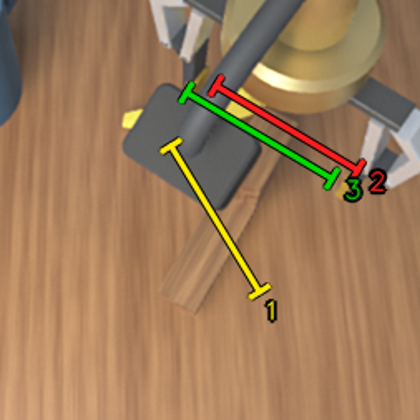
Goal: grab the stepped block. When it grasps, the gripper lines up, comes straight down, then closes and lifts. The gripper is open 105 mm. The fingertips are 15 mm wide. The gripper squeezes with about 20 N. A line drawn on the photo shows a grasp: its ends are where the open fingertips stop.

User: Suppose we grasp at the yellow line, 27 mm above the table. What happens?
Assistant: The fingers miss it, and close on air.
